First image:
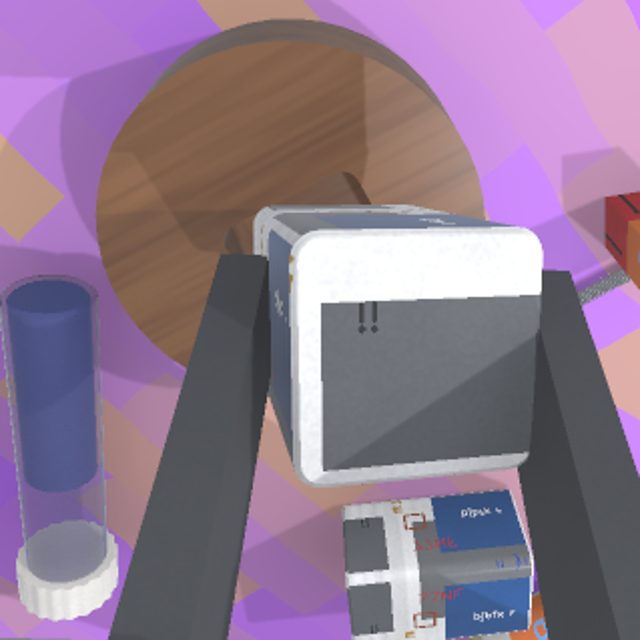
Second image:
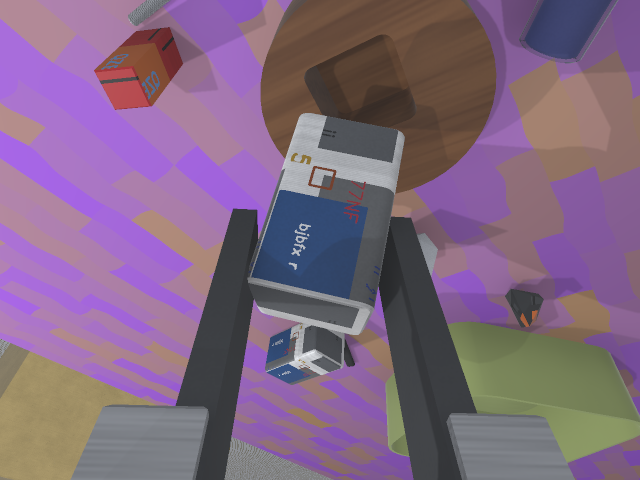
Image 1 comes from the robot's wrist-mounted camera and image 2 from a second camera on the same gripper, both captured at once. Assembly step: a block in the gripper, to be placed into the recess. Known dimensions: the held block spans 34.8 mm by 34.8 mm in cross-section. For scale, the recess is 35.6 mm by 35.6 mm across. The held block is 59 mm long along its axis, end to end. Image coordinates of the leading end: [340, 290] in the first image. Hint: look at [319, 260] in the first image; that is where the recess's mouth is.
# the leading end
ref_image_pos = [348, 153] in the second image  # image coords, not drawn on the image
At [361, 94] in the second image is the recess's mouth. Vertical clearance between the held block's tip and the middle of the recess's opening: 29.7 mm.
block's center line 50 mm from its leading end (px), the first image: [404, 344]
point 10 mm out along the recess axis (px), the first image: [320, 279]
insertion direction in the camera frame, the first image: [-0.09, -0.49, 0.87]
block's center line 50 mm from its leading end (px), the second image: [315, 284]
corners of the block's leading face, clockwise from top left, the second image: [301, 111], [404, 130], [386, 188], [304, 171]
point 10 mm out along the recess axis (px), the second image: [361, 107]
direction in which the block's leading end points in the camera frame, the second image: [0.23, -0.88, 0.42]
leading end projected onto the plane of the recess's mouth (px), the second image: [349, 111]
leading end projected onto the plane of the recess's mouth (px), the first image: [336, 232]
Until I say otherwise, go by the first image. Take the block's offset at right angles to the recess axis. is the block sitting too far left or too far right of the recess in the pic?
too far right
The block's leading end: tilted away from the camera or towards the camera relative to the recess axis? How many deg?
away, 18°
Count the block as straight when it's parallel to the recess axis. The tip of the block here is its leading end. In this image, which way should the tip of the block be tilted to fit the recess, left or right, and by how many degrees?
Right, 9 degrees
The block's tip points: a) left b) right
a
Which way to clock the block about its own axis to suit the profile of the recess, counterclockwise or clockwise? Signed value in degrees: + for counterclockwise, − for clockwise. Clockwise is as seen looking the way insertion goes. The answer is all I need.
30
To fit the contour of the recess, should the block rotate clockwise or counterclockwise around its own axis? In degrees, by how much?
counterclockwise, 30°
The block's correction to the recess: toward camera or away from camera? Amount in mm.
Away from camera, 7.2 mm.
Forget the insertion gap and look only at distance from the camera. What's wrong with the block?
Too close to the camera.
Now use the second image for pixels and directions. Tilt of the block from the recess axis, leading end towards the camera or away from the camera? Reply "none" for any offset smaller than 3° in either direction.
towards
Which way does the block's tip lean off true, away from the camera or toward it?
Toward
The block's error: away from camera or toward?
Away from the camera.
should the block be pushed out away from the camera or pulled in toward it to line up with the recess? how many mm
pulled in toward the camera, 7.0 mm
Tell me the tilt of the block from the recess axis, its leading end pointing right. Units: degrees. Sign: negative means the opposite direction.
10
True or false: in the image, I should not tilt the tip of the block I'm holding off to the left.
False
